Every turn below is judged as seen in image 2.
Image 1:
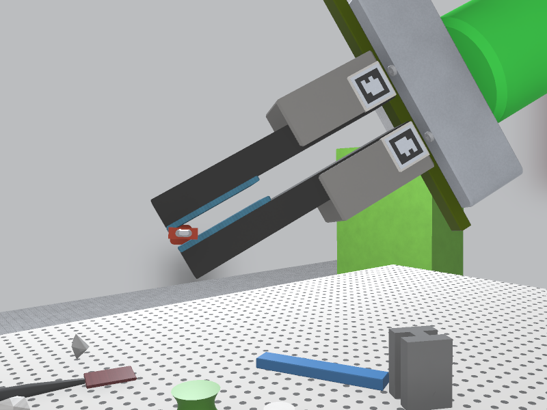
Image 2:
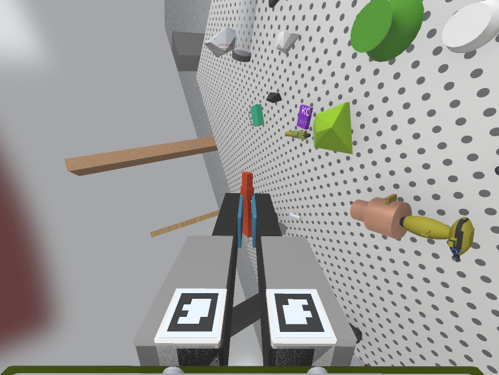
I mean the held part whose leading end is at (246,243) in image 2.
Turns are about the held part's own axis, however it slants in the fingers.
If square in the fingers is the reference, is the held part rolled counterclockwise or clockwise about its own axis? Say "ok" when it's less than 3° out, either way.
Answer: Counterclockwise
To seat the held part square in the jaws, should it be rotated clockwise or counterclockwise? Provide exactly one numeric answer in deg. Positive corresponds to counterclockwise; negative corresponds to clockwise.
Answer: -31.7
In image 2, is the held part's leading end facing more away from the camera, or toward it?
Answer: Away
